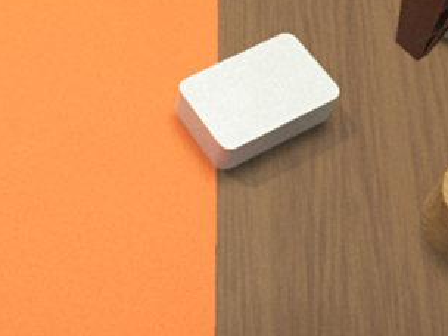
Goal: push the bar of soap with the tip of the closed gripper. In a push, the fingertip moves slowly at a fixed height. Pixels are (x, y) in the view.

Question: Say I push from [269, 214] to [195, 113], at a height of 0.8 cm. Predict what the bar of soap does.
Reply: It slides, and turns clockwise by about 40° (seen from above).
